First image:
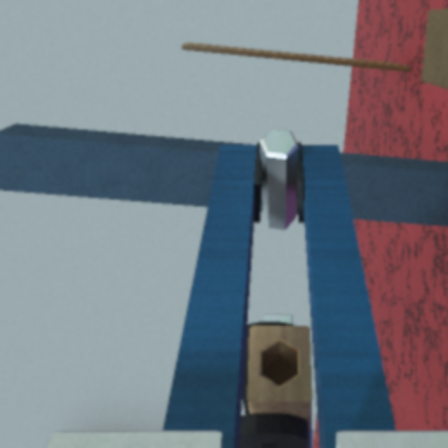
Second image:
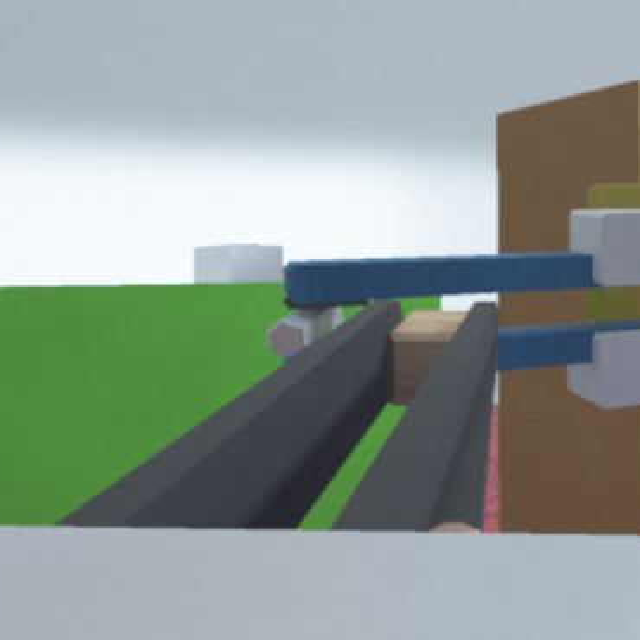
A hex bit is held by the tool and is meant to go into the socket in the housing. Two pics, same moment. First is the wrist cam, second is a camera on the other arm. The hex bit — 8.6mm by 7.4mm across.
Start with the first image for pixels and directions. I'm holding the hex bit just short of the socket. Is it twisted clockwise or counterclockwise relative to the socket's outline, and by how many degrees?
Counterclockwise, 21 degrees.
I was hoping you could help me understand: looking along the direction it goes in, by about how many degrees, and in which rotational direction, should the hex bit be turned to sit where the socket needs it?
21° clockwise
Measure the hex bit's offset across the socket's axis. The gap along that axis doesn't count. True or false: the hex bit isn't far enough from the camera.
False
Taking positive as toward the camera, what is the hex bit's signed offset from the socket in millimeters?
-34 mm
